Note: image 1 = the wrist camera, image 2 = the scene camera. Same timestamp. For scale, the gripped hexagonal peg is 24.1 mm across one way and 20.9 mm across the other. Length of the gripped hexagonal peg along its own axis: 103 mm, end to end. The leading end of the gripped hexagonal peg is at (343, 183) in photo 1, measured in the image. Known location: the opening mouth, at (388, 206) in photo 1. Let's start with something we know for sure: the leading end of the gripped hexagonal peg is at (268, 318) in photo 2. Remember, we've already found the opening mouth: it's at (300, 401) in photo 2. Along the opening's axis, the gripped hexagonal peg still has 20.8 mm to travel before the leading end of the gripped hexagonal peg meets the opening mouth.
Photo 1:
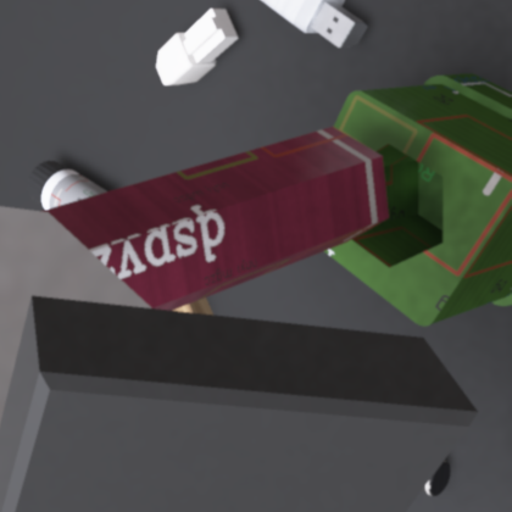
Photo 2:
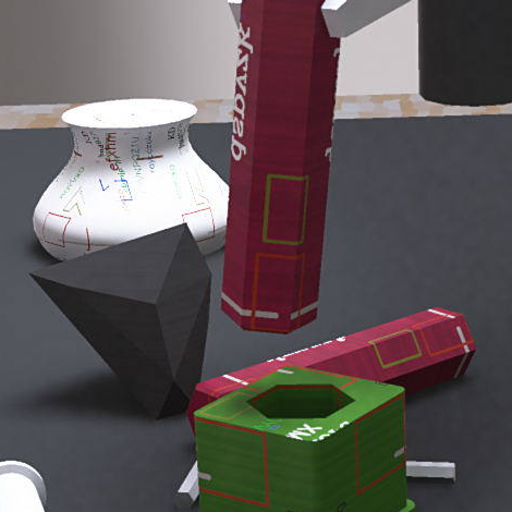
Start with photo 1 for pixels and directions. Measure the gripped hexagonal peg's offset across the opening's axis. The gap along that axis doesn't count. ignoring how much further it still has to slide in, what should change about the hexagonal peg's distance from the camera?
make it farther

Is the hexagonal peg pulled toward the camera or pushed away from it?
pulled

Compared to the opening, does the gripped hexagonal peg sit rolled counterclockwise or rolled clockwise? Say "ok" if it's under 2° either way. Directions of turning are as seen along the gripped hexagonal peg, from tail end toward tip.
ok

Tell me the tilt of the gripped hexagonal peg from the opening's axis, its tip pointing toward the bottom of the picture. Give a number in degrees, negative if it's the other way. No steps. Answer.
-6

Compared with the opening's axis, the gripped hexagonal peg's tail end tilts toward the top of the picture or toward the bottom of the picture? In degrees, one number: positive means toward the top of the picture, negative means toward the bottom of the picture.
-6

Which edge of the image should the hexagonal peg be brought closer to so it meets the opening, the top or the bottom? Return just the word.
bottom

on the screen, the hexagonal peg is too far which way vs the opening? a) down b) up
b

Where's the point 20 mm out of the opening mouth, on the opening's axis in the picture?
(330, 218)

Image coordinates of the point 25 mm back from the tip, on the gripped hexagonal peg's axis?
(253, 214)

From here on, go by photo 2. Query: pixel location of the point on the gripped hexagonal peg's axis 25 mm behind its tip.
(275, 224)

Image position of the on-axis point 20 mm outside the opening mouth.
(297, 325)

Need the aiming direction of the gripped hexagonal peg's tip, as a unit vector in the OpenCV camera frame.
[-0.09, 0.92, 0.38]

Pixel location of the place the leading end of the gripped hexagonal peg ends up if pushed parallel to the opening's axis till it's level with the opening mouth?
(272, 395)

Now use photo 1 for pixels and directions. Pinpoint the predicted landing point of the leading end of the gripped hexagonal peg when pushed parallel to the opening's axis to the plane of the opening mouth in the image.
(405, 172)

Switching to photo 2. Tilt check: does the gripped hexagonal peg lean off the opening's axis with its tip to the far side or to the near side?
far side

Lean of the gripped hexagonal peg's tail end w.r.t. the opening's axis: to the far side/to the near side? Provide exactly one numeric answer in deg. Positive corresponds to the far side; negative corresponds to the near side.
-4
